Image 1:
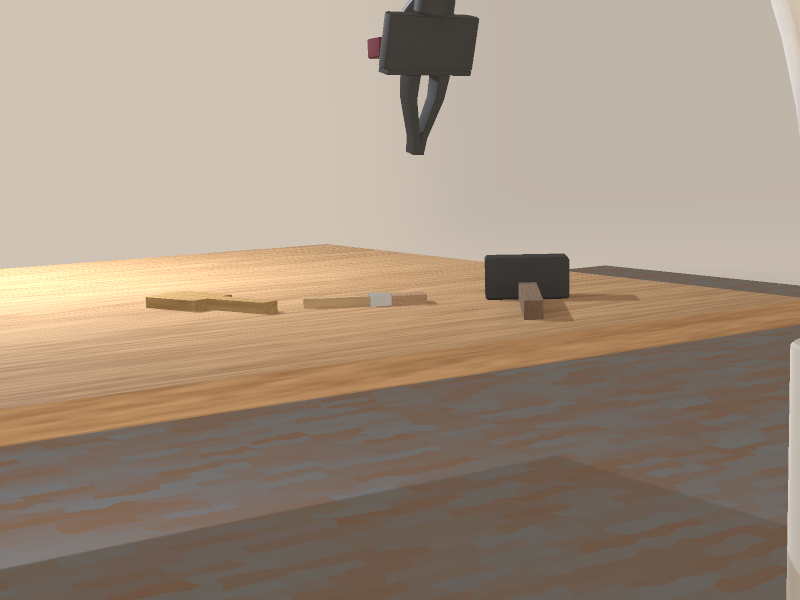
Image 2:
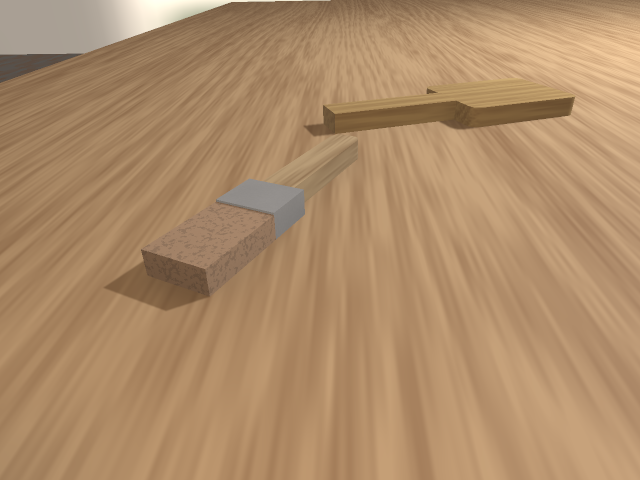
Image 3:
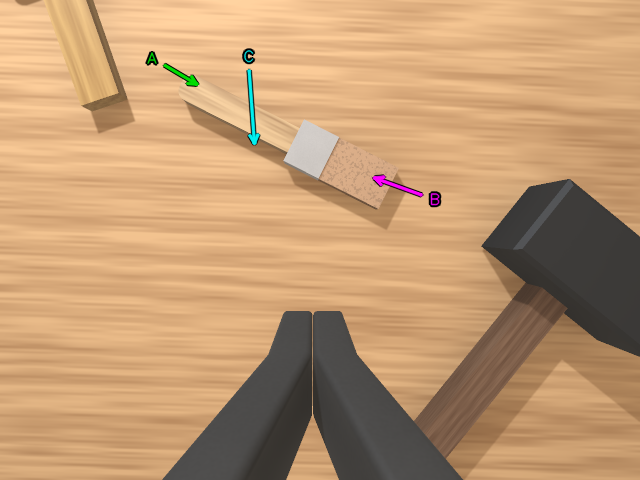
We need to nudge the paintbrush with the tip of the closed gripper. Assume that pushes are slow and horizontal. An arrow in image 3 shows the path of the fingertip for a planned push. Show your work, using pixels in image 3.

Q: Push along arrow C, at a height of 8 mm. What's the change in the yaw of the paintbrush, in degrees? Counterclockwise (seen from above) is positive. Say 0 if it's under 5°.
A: Center of mass: [296, 143]
Path: [249, 70] to [254, 143]
Looking along the push, its line passes 28 mm right of the center of mass.
Pushing on the right turns it counterclockwise.
Answer: 25
